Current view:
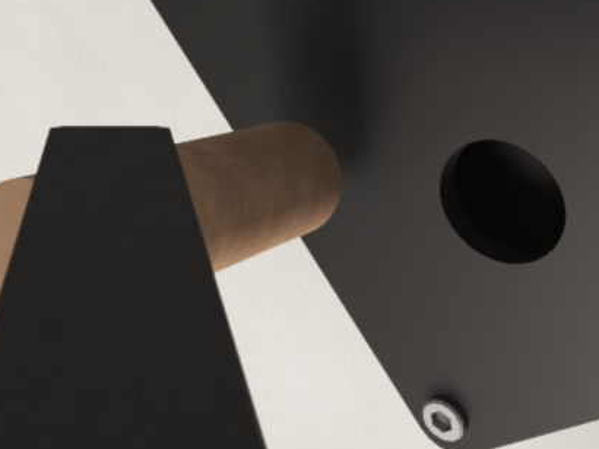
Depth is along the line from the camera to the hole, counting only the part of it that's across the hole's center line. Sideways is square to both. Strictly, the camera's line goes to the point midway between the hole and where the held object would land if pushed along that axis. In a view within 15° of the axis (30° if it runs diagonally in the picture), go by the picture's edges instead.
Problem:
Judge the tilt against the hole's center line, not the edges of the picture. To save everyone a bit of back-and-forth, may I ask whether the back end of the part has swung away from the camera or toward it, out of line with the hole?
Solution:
Toward

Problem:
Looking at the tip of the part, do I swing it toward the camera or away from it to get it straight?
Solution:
Toward

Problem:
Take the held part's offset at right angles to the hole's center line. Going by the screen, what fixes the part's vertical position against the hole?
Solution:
Bring it lower

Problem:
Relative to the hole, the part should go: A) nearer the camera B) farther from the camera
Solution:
A

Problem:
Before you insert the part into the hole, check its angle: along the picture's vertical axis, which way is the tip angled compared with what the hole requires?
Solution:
Down
